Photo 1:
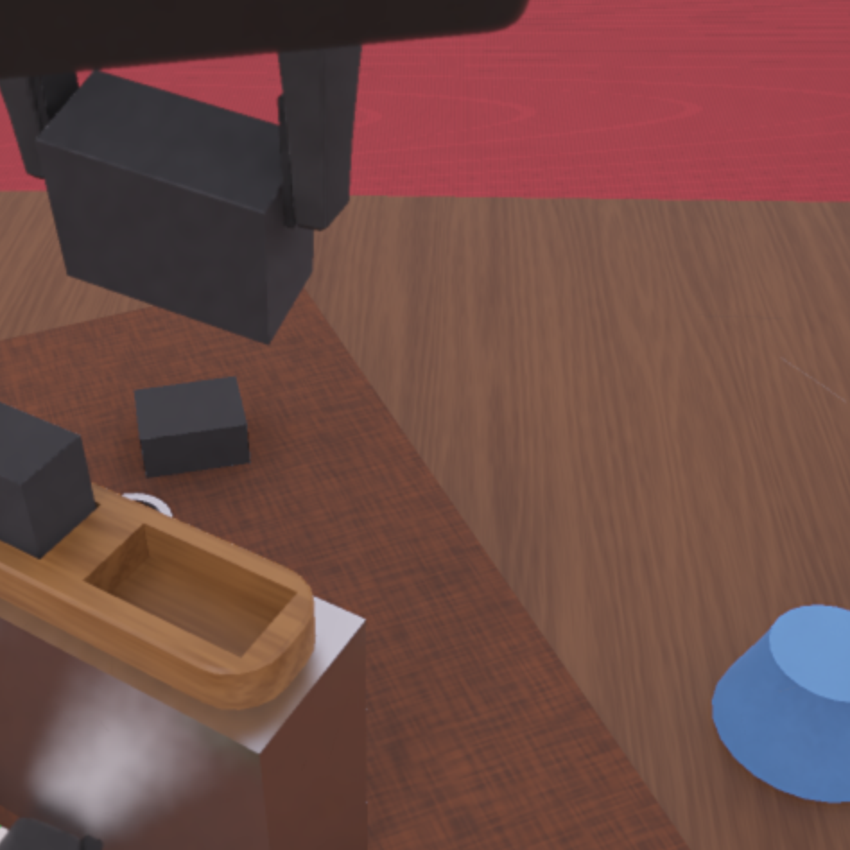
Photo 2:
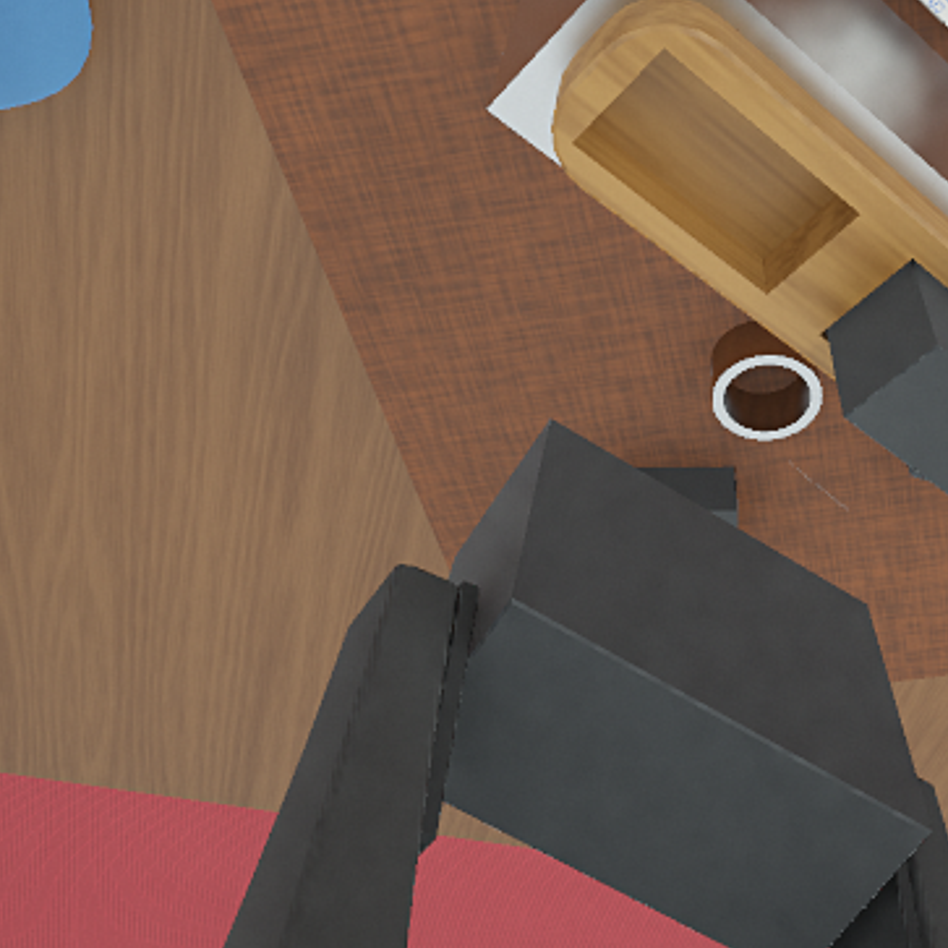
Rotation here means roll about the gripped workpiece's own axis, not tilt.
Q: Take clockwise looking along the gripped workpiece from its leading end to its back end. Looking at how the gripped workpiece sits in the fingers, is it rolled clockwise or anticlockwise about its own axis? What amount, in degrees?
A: Anticlockwise, 1°
